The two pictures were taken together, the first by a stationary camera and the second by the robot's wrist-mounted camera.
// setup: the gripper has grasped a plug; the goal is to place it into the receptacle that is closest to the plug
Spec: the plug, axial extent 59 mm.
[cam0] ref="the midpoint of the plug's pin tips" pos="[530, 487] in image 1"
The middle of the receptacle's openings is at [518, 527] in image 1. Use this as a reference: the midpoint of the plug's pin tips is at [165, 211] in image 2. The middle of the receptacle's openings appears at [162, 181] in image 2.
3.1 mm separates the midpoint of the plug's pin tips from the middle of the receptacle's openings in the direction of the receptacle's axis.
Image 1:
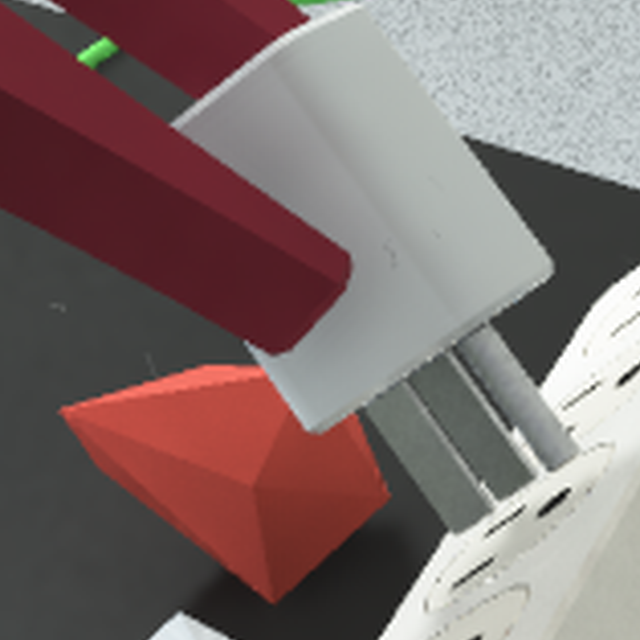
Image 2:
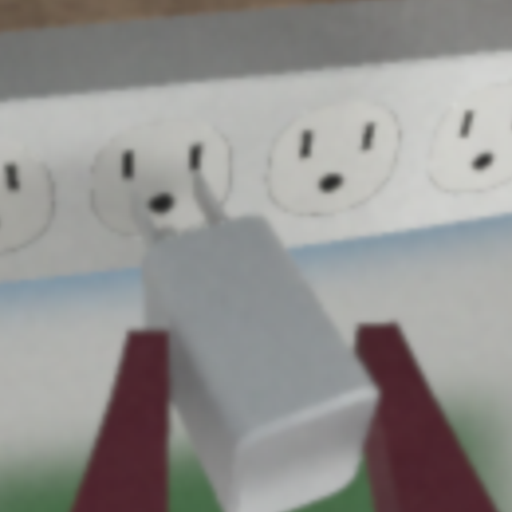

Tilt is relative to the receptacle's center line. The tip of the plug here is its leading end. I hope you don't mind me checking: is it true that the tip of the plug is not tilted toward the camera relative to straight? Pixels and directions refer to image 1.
No

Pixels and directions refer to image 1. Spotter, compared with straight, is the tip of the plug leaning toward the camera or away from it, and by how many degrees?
Toward the camera, 8°

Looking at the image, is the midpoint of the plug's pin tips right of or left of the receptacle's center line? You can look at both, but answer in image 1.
right

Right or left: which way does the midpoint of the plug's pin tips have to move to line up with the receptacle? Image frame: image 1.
left

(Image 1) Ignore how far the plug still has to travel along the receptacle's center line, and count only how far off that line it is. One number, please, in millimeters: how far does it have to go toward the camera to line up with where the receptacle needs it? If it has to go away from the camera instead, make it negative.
-2.7 mm

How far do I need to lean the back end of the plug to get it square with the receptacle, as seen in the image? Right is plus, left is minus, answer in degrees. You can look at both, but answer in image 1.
-7°
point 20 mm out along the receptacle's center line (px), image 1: [403, 402]
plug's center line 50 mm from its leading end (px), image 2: [278, 420]
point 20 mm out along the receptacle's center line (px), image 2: [182, 257]
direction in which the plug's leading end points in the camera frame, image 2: [-0.37, -0.57, 0.73]
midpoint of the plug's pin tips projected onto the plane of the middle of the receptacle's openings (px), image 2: [162, 200]
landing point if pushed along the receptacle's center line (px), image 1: [548, 506]
